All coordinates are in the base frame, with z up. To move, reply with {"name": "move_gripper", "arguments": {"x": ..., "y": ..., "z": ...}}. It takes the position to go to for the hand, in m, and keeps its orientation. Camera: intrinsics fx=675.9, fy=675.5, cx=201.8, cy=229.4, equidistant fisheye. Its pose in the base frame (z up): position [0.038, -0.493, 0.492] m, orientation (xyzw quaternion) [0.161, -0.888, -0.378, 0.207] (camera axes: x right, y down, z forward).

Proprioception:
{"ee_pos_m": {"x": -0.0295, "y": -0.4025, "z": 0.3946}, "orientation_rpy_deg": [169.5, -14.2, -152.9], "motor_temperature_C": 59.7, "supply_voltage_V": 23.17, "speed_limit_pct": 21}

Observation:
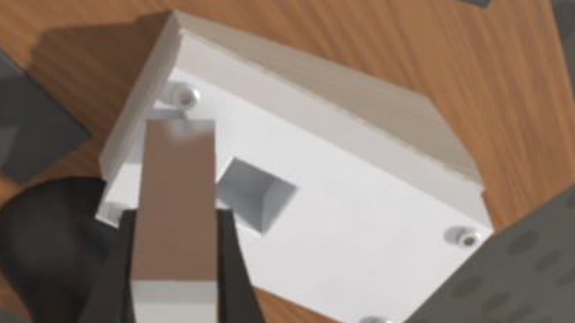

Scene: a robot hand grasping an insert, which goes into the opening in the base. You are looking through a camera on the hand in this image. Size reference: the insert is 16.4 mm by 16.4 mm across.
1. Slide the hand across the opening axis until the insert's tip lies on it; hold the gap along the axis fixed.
{"name": "move_gripper", "arguments": {"x": -0.0510, "y": -0.3942, "z": 0.4031}}
